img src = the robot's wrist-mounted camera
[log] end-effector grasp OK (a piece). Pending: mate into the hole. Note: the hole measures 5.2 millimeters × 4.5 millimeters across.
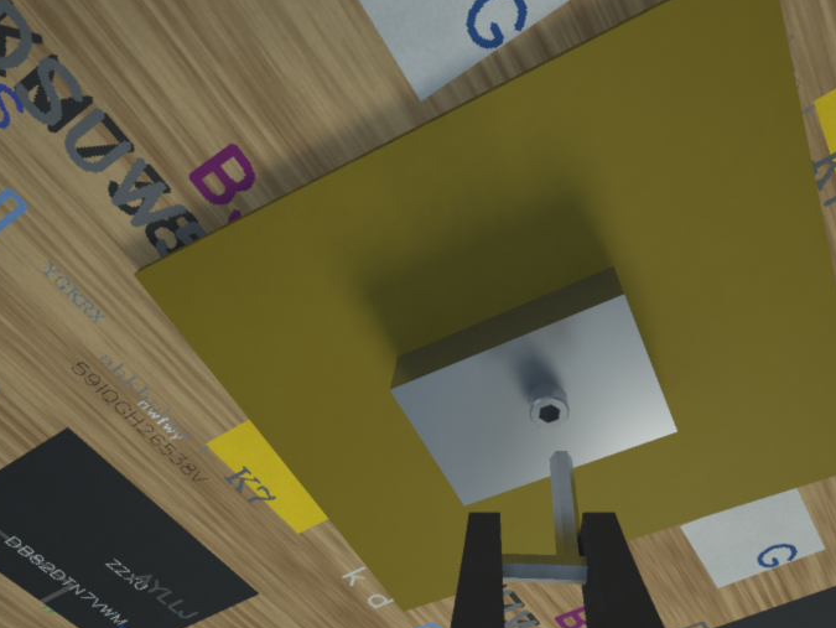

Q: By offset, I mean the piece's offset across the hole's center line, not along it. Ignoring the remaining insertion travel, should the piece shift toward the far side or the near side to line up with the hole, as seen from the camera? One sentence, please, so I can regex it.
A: It should shift toward the near side.
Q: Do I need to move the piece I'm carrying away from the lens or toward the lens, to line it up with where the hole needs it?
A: I need to move it toward the lens.
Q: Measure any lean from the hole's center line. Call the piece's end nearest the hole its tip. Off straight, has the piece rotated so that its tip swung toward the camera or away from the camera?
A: Away from the camera
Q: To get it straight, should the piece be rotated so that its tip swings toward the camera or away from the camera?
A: Toward the camera
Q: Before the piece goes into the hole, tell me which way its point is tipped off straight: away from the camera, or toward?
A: Away
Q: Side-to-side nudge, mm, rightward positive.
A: -1.2 mm
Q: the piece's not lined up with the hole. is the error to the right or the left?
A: to the right
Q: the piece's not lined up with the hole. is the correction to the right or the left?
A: to the left
